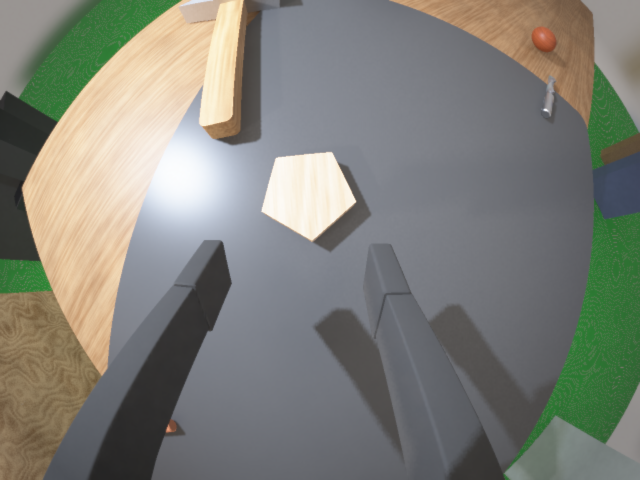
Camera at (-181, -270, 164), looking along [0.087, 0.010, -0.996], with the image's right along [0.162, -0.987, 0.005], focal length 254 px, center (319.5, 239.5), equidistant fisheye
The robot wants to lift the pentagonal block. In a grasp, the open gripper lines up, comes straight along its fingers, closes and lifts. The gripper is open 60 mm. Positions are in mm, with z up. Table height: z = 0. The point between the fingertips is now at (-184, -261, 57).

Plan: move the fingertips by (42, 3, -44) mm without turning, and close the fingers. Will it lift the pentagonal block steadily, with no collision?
No.
